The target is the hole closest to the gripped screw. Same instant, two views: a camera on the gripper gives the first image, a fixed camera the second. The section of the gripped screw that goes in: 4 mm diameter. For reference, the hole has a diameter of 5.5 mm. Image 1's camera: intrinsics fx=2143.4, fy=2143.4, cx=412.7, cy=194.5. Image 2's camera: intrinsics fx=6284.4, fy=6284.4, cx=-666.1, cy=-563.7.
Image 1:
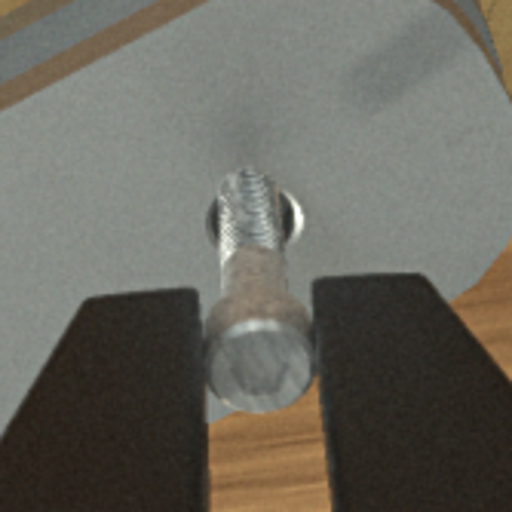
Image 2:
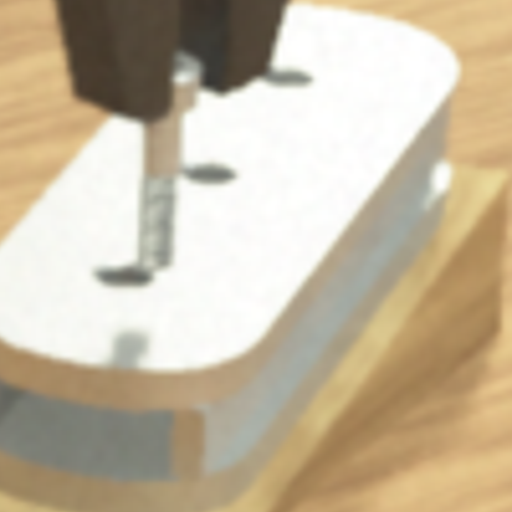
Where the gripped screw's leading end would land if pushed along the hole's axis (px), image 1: [246, 173]
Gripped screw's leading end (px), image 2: [155, 262]
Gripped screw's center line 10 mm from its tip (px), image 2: [161, 163]
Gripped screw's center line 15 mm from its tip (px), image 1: [257, 323]
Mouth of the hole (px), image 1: [254, 223]
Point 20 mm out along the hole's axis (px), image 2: [134, 76]
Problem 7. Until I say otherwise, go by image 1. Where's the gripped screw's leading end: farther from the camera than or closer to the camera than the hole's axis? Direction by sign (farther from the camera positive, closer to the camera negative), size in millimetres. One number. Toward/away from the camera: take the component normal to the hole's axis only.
-3.7
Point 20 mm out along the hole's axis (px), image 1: [267, 400]
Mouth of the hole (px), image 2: [123, 275]
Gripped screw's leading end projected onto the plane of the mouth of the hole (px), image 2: [154, 288]
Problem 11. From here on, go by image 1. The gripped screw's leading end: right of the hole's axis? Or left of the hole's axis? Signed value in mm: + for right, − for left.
-0.2
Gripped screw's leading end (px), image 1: [248, 193]
